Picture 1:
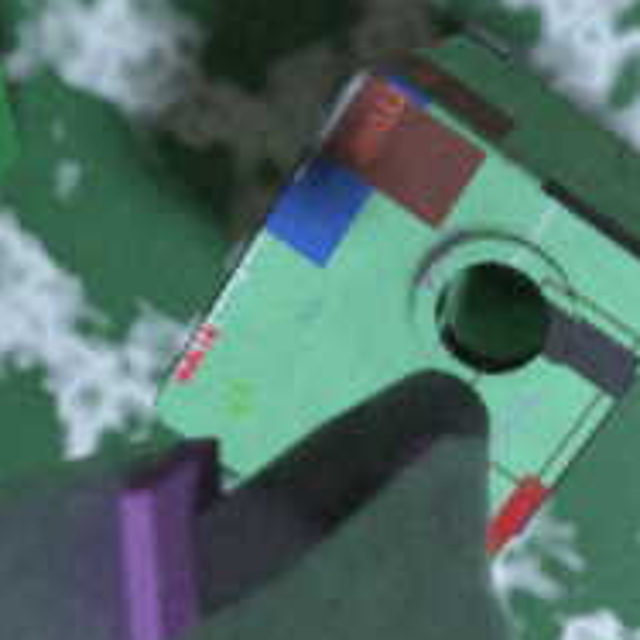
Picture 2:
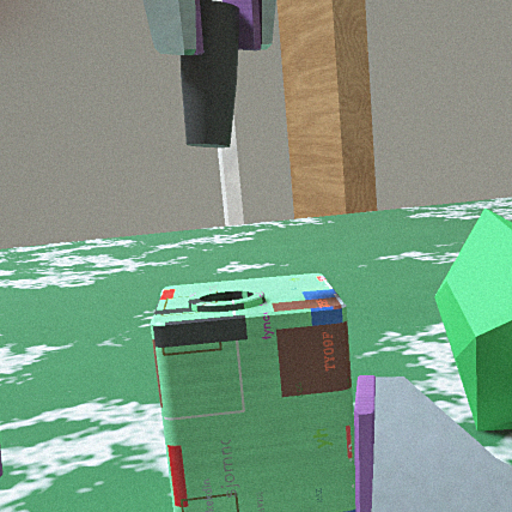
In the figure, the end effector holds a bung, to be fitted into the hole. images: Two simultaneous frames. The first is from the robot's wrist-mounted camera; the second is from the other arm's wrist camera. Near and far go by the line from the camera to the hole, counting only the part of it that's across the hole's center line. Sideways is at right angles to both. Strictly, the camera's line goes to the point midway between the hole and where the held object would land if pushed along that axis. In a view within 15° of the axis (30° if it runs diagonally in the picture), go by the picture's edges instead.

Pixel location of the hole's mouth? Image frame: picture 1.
[492, 318]

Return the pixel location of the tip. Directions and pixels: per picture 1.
[437, 423]

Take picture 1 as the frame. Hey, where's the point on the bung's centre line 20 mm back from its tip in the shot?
[359, 500]

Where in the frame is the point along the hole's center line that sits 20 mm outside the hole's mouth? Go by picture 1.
[463, 364]

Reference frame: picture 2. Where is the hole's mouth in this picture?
[226, 296]

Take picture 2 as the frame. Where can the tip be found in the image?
[208, 145]

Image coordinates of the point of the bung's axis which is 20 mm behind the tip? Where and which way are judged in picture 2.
[209, 70]

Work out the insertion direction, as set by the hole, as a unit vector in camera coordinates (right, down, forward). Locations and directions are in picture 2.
[0.06, 0.97, 0.24]

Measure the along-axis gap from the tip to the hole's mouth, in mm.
42.3

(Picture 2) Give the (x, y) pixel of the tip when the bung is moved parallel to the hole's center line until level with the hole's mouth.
[223, 297]

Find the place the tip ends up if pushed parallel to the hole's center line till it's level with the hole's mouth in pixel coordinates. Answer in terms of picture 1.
[503, 312]

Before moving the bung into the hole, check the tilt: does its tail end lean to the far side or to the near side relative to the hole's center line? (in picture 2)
far side

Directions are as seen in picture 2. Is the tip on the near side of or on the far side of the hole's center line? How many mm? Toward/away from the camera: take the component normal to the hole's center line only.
1.6 mm to the near side

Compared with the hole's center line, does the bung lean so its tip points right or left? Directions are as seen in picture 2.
left

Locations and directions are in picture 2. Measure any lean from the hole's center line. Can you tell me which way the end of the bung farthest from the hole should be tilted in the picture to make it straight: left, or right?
Left

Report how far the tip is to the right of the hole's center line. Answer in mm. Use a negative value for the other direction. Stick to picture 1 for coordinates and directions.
0.8

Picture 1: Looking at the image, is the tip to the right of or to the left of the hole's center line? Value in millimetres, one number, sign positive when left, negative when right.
-0.8
